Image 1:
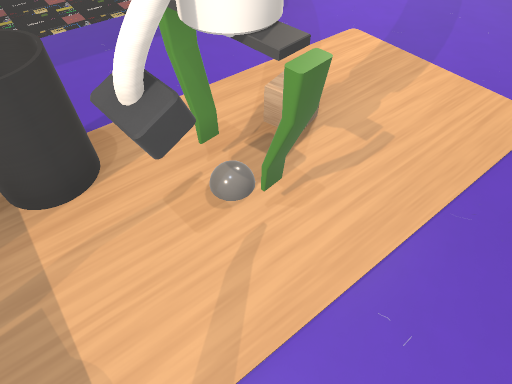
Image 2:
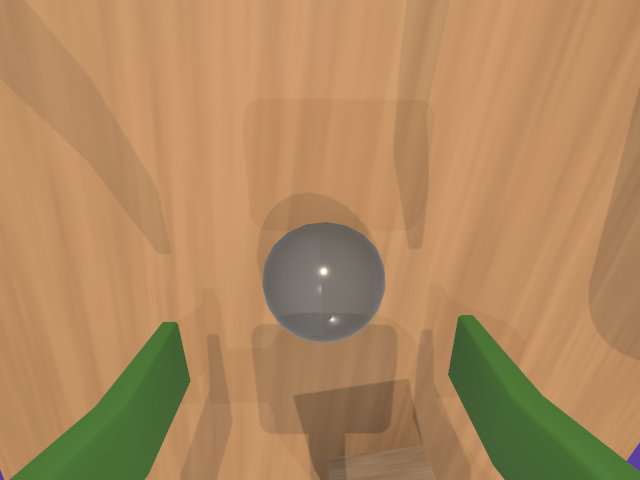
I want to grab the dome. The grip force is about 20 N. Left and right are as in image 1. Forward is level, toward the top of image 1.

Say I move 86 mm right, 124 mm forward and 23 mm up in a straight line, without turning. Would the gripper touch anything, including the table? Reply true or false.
false
